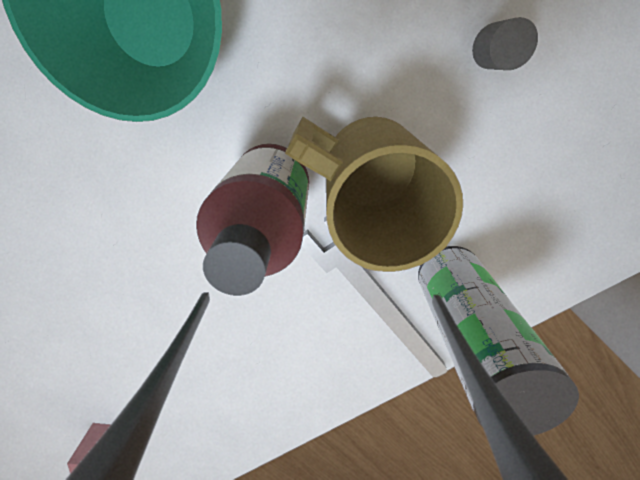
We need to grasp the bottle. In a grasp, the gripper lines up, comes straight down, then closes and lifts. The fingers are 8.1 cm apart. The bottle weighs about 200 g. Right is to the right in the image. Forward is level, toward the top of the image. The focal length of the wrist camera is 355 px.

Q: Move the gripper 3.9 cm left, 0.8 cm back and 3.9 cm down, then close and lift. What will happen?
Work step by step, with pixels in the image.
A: Open fingertips: (154, 260) and (324, 262)
Their height above the table: 11.9 cm
Way in: clear.
The fingers overlap it by 1.0 cm from their tips.
Width at the pads: 2.7 cm
Once gripped, the pads press on it head-on.
Weight: about 200 g
Center of mass: (260, 207), 0.2 cm horizontally from the middle of where it's gripped
The pads can hold that.
Answer: It's held firmly, and lifts cleanly.

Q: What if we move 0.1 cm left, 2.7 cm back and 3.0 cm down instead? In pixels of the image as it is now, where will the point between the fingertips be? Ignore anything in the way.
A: (318, 305)

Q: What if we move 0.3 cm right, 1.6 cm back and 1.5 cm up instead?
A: (328, 362)

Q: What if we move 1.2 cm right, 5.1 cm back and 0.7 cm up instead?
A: (350, 408)

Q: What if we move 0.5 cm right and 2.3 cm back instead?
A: (334, 346)

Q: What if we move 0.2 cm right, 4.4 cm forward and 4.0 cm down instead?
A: (327, 150)

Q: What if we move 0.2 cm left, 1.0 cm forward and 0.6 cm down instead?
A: (314, 266)

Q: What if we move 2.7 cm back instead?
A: (320, 352)

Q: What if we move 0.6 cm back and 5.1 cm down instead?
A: (321, 245)
